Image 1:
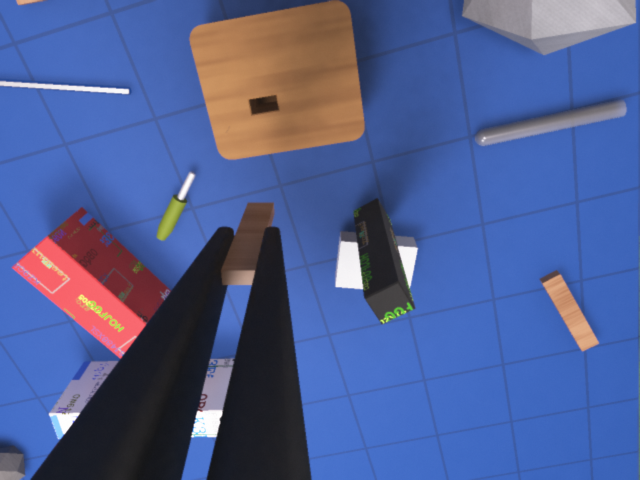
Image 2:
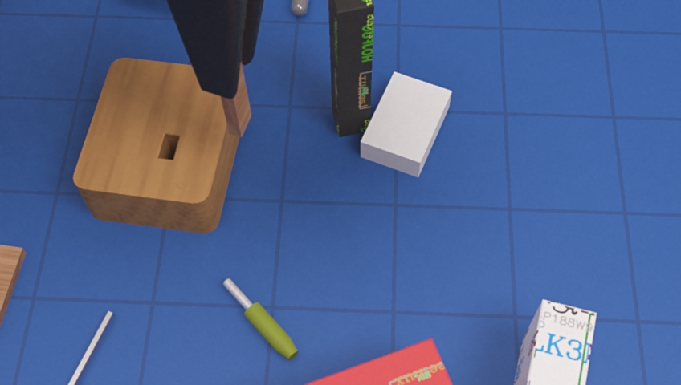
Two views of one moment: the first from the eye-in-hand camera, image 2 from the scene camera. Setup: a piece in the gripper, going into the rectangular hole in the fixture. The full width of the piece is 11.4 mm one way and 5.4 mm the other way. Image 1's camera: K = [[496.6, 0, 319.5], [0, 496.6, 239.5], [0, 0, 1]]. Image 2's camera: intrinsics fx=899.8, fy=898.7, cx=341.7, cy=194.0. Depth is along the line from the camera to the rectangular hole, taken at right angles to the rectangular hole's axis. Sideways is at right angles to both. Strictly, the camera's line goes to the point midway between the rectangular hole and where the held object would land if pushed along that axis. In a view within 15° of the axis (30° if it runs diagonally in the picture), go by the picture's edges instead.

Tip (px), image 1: [261, 208]
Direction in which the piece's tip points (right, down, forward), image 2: [0.02, 0.48, 0.88]
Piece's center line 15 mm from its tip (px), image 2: [235, 103]

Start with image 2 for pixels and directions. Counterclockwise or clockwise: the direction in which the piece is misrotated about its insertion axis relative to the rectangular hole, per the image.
clockwise

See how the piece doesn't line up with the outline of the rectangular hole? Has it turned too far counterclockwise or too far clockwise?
clockwise
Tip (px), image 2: [240, 124]
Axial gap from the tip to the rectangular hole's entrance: 34.4 mm
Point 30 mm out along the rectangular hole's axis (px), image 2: [156, 108]
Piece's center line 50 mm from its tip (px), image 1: [244, 260]
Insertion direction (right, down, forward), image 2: [0.01, 0.48, 0.88]
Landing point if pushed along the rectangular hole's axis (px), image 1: [269, 182]
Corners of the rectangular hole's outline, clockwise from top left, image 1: [248, 99], [275, 95], [278, 110], [251, 114]
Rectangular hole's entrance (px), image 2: [168, 146]
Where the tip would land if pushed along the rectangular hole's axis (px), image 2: [248, 166]

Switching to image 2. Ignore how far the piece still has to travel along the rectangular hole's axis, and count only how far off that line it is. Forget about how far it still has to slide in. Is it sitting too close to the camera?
Yes

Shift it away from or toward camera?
Away
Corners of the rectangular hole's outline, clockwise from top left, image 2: [164, 133], [179, 135], [172, 159], [157, 157]

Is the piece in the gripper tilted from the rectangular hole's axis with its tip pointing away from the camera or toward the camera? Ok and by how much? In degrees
Toward, 1 degree
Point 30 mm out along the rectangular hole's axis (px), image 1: [255, 118]
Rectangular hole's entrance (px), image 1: [263, 104]
